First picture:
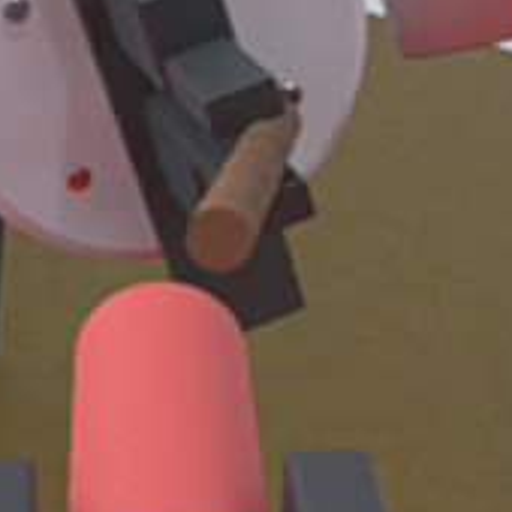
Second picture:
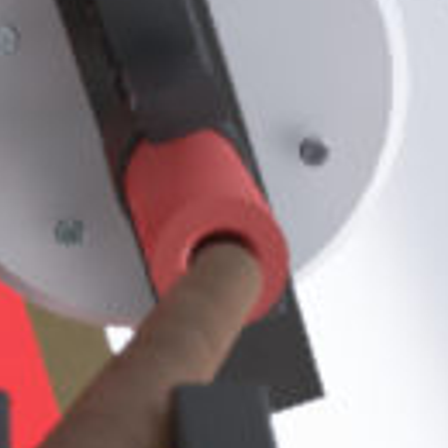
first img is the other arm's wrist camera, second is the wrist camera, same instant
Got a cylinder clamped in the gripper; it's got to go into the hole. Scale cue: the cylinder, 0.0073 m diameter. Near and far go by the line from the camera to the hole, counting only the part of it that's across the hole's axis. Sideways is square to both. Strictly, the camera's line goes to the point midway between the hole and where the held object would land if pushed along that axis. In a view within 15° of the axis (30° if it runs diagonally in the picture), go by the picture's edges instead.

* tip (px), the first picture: (218, 239)
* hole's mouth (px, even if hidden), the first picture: (160, 357)
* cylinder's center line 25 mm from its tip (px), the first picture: (243, 191)
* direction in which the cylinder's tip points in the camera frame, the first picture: [-0.18, 0.27, -0.94]
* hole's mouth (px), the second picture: (221, 263)
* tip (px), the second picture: (225, 280)
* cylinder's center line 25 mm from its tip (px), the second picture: (188, 333)
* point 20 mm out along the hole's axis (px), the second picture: (245, 318)
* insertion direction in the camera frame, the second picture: [0.01, -0.27, 0.96]
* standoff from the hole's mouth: 27.3 mm
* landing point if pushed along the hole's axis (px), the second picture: (193, 210)
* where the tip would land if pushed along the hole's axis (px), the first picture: (235, 367)

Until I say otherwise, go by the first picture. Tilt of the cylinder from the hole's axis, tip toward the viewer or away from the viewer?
toward

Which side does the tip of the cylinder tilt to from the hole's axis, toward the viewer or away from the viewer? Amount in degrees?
13 degrees toward

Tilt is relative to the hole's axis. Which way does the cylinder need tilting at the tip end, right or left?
Right

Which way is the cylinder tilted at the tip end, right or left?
Left

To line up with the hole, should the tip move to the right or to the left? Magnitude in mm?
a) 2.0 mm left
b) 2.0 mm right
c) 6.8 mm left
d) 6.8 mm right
c

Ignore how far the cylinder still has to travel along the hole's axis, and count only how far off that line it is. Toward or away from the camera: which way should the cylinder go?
Toward the camera

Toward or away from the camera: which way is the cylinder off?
Away from the camera

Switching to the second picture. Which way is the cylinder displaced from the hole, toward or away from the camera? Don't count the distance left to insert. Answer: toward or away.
toward

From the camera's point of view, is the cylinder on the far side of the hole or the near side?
The near side

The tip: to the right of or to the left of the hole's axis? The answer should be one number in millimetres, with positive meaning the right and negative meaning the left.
-0.4

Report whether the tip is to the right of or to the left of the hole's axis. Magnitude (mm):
0.4 mm left
